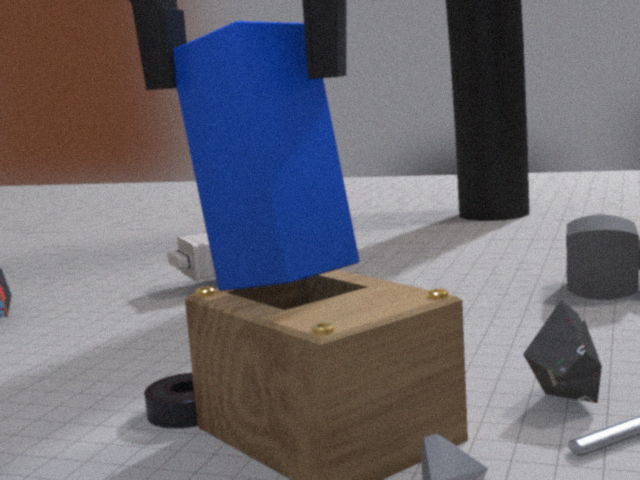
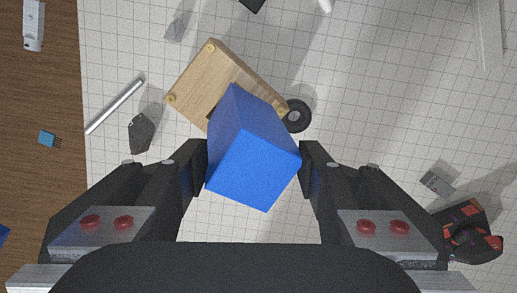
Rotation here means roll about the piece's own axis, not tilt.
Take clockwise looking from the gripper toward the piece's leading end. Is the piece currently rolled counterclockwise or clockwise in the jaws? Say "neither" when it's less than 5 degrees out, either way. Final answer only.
clockwise

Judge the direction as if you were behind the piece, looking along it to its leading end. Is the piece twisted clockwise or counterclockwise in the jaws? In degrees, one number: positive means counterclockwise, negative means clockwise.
-31.1
